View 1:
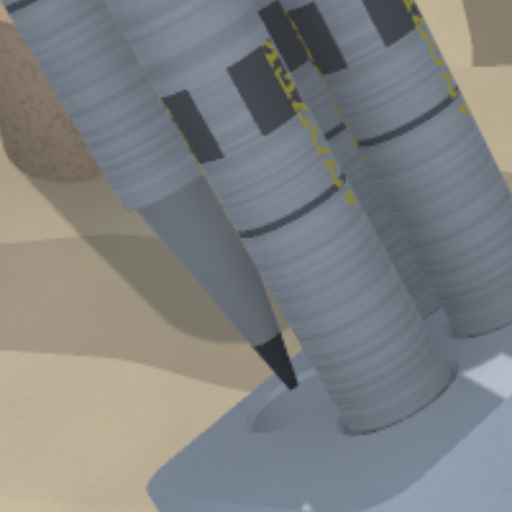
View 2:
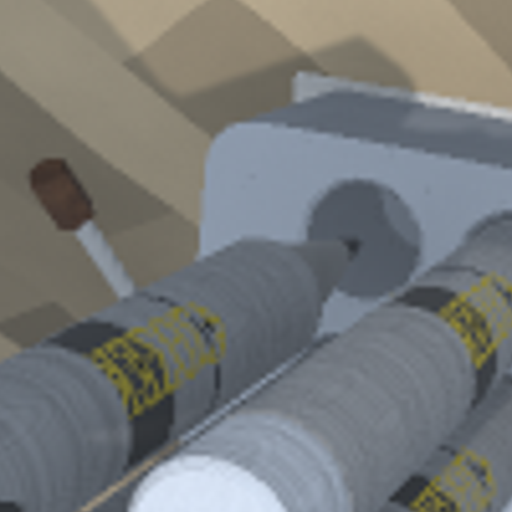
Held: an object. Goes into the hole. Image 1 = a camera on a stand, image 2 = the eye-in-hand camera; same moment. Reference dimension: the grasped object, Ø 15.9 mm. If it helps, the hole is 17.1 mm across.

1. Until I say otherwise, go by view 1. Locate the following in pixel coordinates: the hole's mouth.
(300, 395)
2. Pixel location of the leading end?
(293, 386)
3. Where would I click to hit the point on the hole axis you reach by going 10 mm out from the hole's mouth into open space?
(268, 339)
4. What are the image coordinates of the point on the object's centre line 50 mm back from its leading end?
(119, 85)
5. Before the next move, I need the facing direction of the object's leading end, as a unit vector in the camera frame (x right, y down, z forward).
[0.46, 0.82, 0.35]
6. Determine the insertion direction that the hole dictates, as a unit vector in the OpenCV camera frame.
[0.46, 0.82, 0.34]
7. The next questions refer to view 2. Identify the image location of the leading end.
(356, 243)
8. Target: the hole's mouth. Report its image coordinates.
(361, 242)
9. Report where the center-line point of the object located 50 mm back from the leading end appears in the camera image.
(211, 331)
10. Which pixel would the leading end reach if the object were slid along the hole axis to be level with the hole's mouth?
(360, 241)
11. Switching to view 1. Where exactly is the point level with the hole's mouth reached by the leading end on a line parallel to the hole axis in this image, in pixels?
(299, 396)
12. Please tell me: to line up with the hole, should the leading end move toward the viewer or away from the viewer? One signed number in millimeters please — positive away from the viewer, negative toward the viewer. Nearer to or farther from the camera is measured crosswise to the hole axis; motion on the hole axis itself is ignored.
-0.1
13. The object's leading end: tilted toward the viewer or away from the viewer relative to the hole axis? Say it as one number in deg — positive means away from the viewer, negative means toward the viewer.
0
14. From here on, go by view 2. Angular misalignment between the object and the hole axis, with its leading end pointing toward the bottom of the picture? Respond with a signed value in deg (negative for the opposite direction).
0
